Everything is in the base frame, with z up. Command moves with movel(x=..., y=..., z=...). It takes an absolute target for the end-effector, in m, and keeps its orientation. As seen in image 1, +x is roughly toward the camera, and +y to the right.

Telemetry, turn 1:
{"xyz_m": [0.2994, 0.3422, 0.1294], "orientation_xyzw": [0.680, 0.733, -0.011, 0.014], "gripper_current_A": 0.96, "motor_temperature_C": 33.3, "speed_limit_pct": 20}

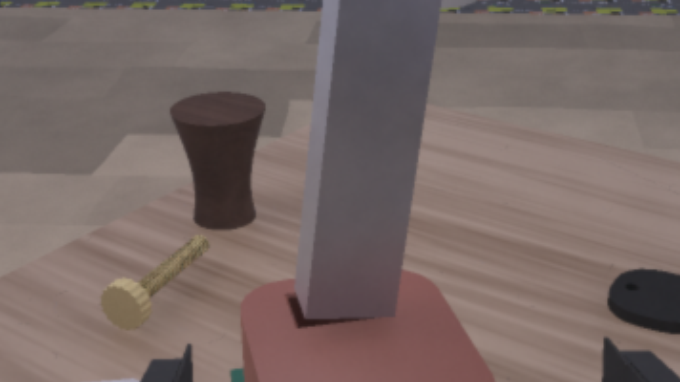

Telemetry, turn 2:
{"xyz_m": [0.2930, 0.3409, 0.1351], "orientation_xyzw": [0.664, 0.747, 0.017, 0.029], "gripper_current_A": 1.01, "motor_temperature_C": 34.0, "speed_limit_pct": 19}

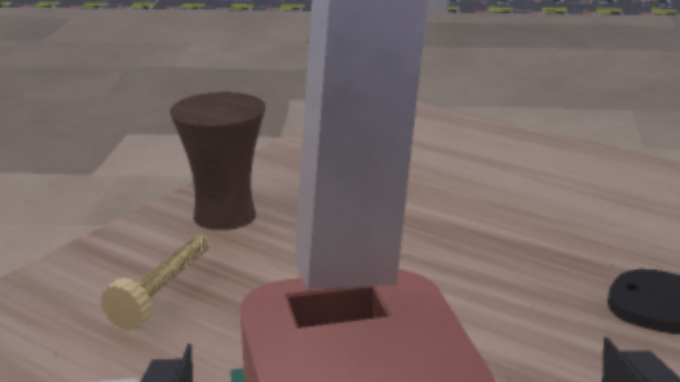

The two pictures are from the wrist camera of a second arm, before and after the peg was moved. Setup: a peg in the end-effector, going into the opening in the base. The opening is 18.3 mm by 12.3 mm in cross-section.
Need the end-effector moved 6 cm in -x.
movel(x=0.2330, y=0.3409, z=0.1351)
